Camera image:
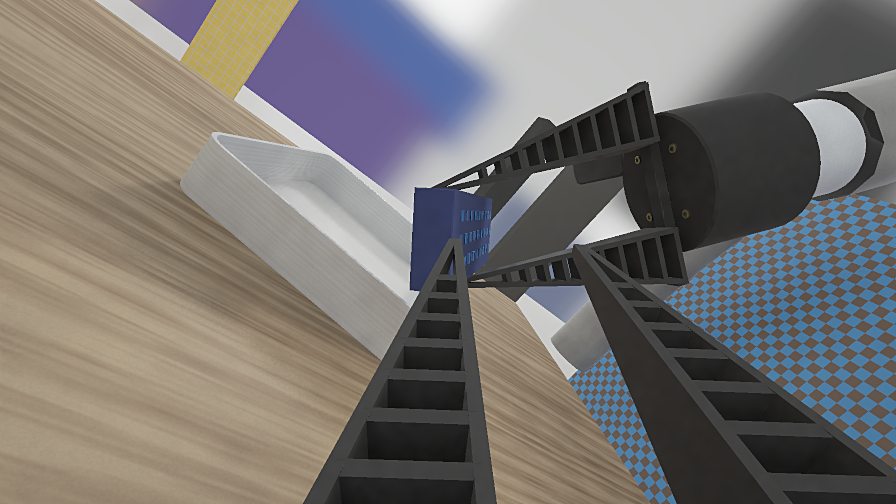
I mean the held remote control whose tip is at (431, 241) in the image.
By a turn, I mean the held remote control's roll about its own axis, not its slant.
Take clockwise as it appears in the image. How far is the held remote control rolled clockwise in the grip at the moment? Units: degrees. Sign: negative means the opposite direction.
17
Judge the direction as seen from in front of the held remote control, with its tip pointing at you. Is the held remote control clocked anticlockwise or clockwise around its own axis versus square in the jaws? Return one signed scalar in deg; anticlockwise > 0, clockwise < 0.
-17
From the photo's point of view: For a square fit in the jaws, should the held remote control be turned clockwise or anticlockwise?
Anticlockwise
